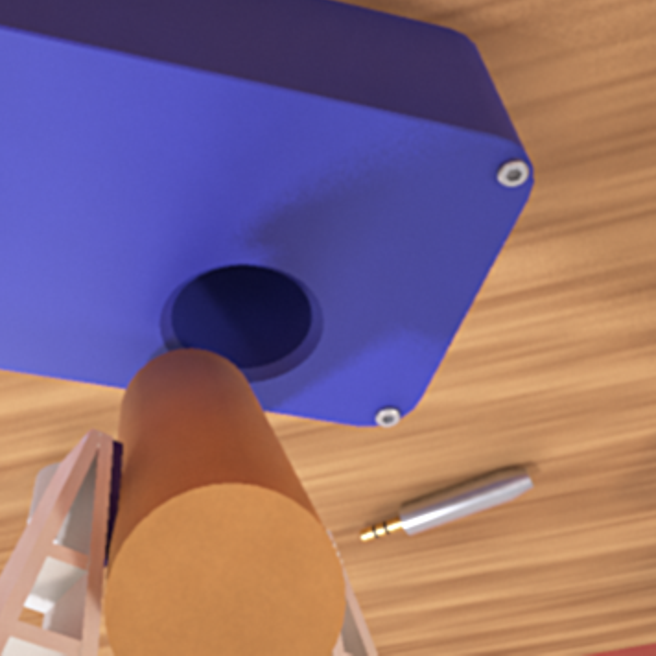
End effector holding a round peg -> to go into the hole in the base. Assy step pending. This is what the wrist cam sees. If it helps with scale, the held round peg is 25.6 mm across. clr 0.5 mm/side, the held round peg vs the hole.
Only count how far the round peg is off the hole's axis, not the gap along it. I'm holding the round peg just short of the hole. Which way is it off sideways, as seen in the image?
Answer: Left.
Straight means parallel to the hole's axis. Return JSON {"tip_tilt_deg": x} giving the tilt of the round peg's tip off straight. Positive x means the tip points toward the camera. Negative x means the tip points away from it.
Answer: {"tip_tilt_deg": -34}
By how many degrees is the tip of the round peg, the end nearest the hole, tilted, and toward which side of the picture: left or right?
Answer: 5° to the left
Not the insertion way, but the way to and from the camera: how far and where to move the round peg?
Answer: 14.3 mm closer to the camera
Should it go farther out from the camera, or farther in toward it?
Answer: Farther in toward the camera, 14.3 mm.
